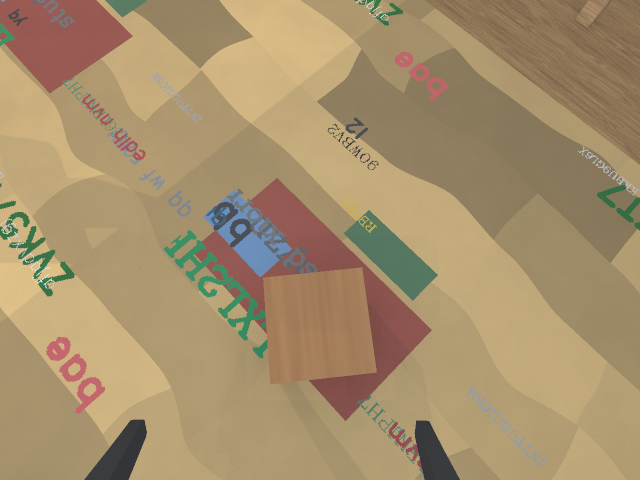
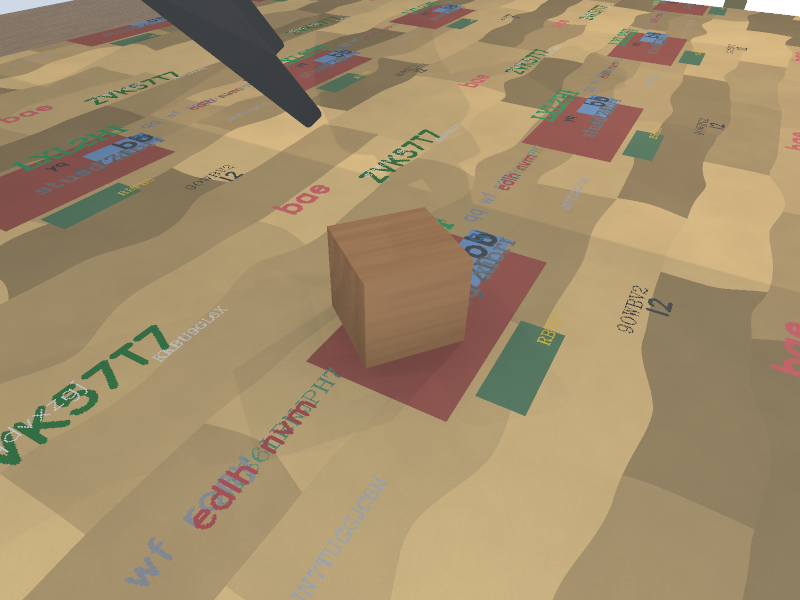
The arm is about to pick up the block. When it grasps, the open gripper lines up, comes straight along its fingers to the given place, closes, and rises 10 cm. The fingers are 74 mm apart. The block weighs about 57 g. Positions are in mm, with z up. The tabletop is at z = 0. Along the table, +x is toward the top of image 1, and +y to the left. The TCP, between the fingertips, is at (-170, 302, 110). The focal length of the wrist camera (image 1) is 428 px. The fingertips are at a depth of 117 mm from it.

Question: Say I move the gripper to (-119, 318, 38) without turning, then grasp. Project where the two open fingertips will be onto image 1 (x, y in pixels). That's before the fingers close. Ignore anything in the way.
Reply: (182, 289) and (340, 290)

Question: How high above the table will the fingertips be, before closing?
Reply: 38 mm

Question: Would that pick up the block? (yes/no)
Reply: no

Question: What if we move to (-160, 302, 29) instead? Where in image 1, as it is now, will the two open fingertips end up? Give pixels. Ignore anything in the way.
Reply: (215, 382) and (375, 382)

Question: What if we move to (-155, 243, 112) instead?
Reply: (361, 369) and (625, 370)
